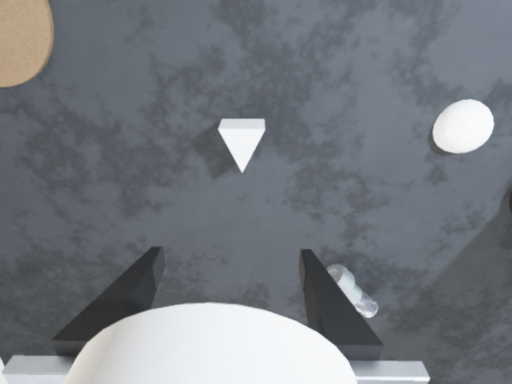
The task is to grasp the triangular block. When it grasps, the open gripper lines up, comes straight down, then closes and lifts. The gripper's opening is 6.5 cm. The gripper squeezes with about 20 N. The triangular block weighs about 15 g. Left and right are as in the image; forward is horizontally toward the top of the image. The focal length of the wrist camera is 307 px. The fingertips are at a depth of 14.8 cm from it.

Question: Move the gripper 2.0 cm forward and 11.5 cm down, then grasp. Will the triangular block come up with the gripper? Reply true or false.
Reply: true
